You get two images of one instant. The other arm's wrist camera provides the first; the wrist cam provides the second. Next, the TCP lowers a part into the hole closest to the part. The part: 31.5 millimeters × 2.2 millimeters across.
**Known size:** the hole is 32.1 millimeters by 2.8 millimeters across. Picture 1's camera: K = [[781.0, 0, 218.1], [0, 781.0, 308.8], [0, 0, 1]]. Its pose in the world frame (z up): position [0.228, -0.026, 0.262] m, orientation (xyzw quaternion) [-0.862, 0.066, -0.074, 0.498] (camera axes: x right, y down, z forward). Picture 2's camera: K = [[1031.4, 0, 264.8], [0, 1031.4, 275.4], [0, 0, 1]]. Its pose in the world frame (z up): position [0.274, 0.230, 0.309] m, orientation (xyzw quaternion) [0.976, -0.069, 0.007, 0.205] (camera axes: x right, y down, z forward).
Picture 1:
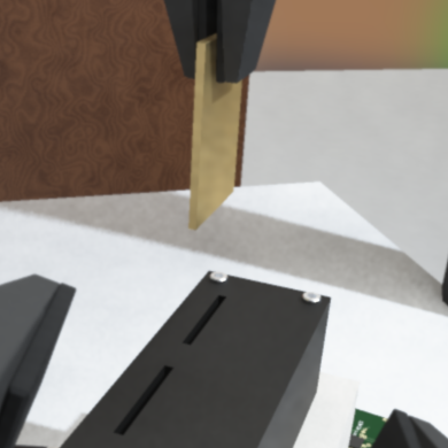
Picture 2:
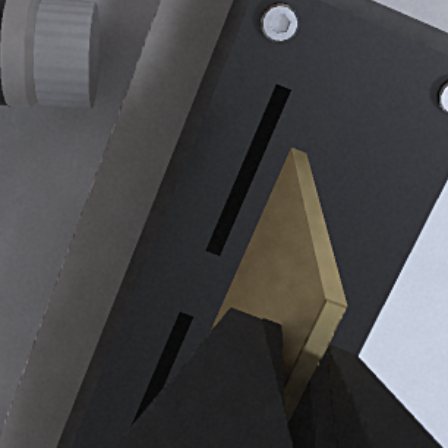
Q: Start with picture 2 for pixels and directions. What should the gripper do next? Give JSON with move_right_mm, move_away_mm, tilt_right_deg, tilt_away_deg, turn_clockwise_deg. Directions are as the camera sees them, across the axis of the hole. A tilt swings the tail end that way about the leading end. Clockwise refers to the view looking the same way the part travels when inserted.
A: {"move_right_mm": 0.0, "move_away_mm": 0.1, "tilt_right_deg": 0, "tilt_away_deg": 0, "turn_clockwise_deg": 0}
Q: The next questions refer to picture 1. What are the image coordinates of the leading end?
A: [212, 209]
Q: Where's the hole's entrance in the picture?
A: [205, 318]
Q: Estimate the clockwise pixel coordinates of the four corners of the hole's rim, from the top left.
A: [218, 294], [226, 296], [190, 345], [181, 342]
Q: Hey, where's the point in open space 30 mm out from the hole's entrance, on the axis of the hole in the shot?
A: [211, 228]
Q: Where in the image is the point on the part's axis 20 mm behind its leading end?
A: [216, 140]
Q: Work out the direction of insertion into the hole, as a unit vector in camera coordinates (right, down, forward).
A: [-0.06, 0.87, 0.49]
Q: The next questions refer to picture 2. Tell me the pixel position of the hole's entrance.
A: [247, 172]
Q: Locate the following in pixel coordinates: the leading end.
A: [253, 251]
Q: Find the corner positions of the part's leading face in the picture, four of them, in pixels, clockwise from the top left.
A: [291, 146], [306, 152], [219, 347], [204, 342]
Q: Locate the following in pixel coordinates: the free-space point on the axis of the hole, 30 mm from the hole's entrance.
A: [252, 237]
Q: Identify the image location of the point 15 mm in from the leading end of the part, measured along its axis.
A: [257, 296]
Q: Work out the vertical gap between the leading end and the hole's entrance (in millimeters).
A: 36
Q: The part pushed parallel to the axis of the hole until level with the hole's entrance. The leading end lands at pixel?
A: [247, 172]
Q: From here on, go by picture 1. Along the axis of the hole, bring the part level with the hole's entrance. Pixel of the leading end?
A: [205, 318]
